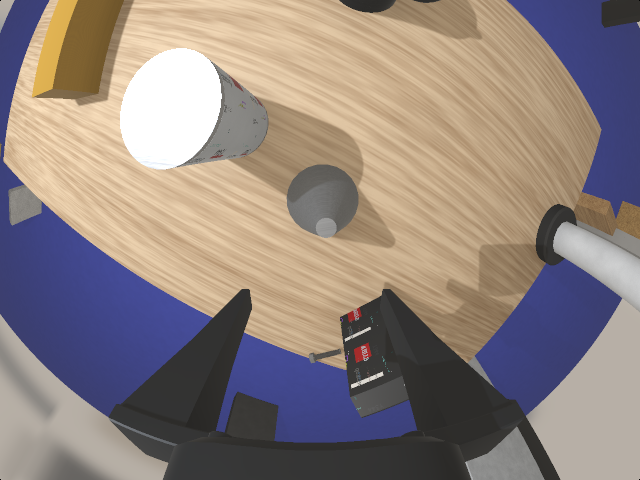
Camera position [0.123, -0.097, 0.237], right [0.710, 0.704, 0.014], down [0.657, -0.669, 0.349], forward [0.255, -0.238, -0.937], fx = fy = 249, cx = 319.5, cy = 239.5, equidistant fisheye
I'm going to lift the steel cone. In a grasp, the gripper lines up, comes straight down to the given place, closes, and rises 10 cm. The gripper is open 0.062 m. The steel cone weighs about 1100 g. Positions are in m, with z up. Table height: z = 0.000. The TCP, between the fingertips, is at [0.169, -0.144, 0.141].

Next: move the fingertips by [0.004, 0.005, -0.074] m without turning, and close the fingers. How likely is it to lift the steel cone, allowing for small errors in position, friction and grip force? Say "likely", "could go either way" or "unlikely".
unlikely

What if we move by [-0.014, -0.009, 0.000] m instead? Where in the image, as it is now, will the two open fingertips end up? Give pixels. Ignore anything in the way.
[217, 290] and [347, 292]

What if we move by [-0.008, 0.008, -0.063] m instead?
[270, 232] and [360, 232]

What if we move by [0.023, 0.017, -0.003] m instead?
[311, 302] and [430, 297]

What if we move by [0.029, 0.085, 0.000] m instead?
[429, 216] and [524, 221]

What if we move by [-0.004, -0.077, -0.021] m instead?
[192, 338] and [276, 346]

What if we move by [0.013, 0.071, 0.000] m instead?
[383, 212] and [498, 217]

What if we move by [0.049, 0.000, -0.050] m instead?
[322, 300] and [405, 298]

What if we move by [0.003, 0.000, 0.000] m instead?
[255, 301] and [384, 301]
